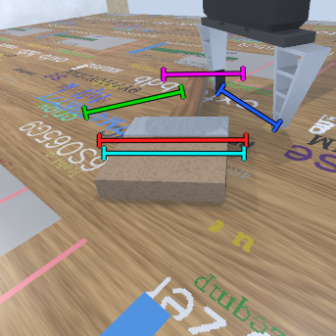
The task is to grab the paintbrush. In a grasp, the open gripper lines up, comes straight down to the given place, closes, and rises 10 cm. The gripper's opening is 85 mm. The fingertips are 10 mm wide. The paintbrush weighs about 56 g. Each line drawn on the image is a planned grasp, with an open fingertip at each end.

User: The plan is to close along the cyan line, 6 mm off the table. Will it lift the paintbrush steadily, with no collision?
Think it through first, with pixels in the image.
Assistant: Open fingertips: (104, 153) and (244, 153)
Way in: clear.
The fingers overlap it by 6 mm from their tips.
Width at the pads: 65 mm
Once gripped, the pads press on it head-on.
Weight: about 56 g
Center of mass: (181, 127), 33 mm horizontally from the middle of where it's gripped
The pads can hold that.
Answer: Yes
